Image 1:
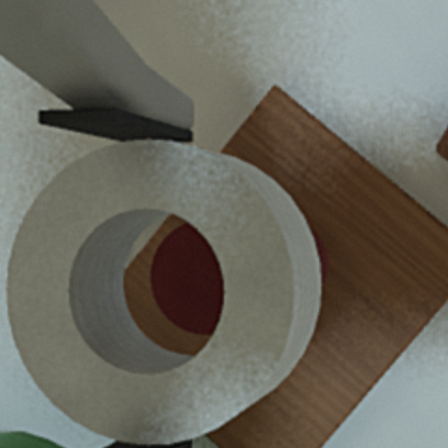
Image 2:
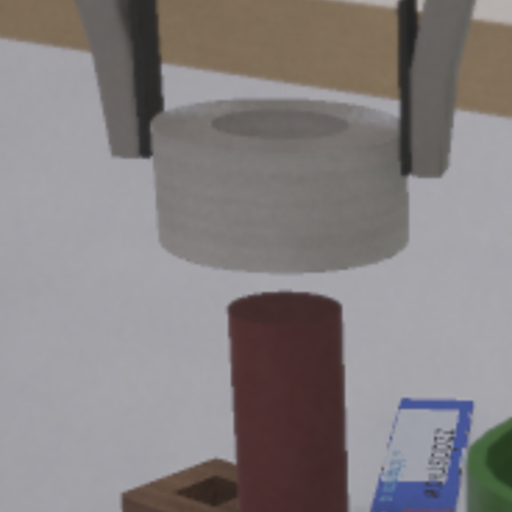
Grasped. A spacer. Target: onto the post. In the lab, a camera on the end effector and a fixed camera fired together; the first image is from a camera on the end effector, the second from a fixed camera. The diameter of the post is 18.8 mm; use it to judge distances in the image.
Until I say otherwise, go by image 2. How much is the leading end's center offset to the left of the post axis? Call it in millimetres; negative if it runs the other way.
-1
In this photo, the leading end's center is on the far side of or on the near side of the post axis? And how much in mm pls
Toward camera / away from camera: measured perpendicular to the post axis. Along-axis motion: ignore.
1 mm to the far side
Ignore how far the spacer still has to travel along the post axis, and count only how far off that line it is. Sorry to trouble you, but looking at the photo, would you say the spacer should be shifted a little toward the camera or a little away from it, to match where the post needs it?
toward
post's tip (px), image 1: [204, 277]
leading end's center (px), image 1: [190, 282]
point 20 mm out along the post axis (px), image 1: [162, 284]
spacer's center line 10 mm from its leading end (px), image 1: [168, 286]
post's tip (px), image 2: [285, 307]
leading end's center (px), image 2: [285, 239]
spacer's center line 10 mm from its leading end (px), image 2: [283, 180]
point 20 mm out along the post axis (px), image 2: [279, 190]
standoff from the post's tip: 11 mm
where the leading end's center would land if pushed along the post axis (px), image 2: [288, 305]
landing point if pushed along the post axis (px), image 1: [212, 278]
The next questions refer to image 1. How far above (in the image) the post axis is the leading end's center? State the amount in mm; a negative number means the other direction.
-1
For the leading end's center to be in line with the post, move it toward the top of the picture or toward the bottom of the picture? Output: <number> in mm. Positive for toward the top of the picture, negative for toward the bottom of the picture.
1
